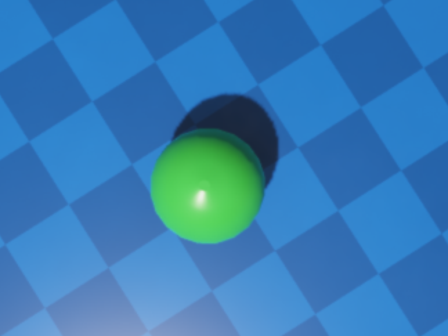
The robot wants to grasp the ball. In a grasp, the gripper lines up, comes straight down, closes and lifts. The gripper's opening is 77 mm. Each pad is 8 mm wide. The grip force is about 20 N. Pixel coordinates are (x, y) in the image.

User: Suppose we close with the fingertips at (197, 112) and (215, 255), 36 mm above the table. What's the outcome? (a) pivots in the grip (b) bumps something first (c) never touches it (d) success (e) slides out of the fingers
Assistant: d
